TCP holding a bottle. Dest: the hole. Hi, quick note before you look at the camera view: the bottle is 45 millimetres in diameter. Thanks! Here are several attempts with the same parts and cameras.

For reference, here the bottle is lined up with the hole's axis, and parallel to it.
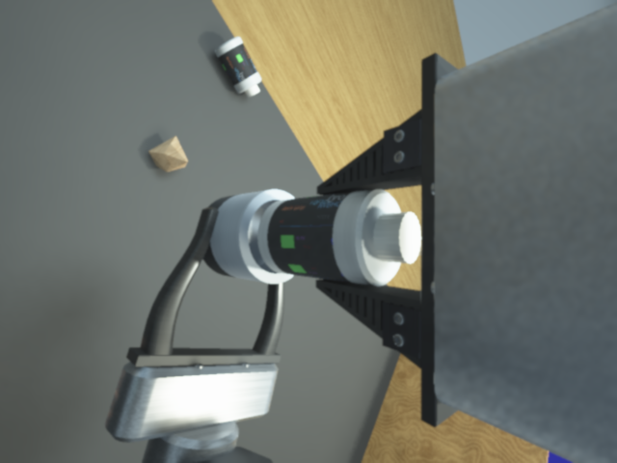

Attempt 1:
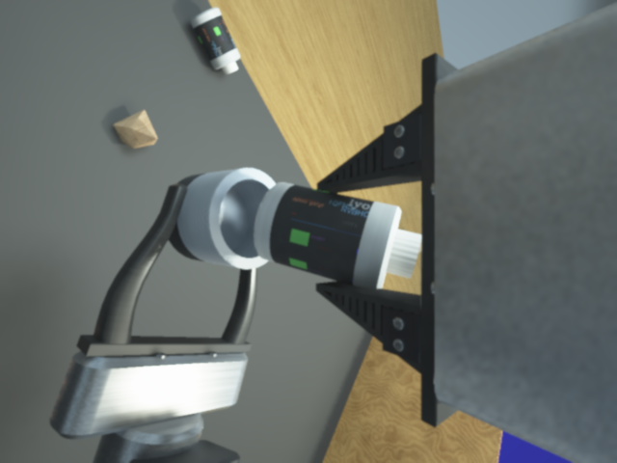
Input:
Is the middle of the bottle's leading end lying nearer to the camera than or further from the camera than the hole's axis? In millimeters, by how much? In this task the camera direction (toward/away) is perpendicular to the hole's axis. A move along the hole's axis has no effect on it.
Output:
4 mm further
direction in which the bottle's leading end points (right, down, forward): [-0.93, -0.24, 0.28]

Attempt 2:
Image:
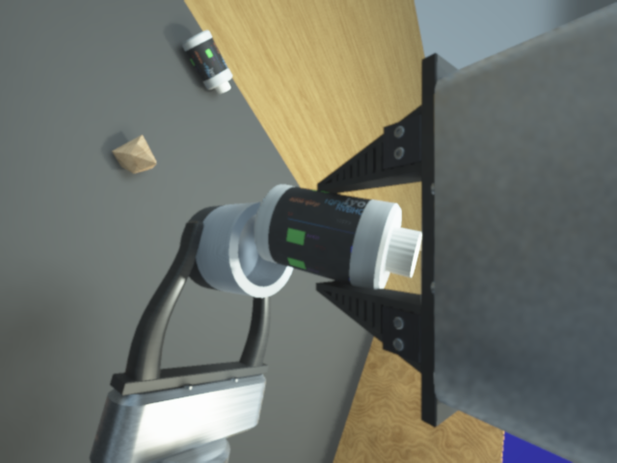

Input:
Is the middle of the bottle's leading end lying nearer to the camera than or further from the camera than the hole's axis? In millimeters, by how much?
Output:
5 mm nearer
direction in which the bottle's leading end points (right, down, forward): [-0.90, -0.21, 0.39]

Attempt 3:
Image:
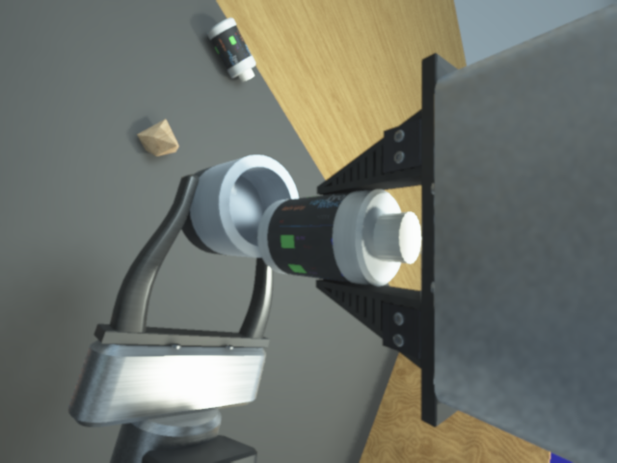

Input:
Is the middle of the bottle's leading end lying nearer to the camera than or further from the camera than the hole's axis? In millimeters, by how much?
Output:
15 mm further
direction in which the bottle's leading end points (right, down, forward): [-0.74, 0.01, 0.67]

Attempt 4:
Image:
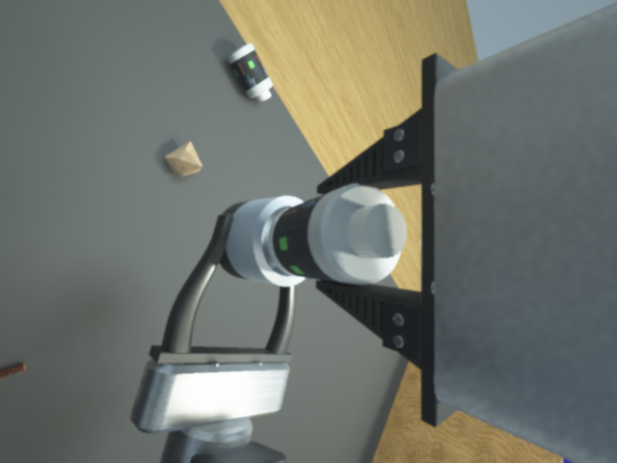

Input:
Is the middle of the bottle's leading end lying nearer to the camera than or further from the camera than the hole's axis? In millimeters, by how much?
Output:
1 mm further
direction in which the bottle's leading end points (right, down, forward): [-0.46, 0.08, 0.88]

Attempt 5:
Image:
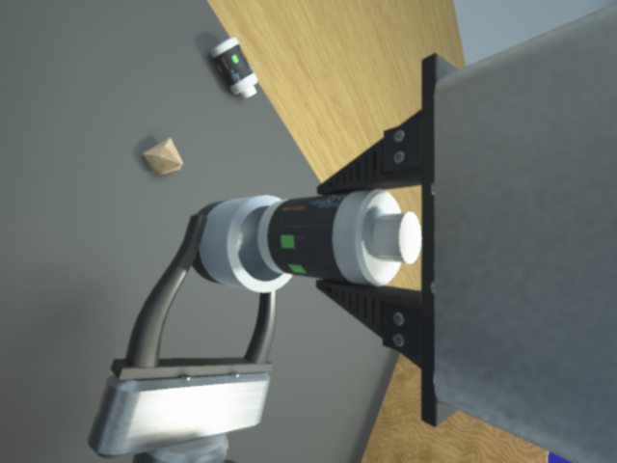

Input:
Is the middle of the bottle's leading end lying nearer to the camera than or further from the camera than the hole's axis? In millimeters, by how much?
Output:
7 mm further
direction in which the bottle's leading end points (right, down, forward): [-0.74, 0.01, 0.67]
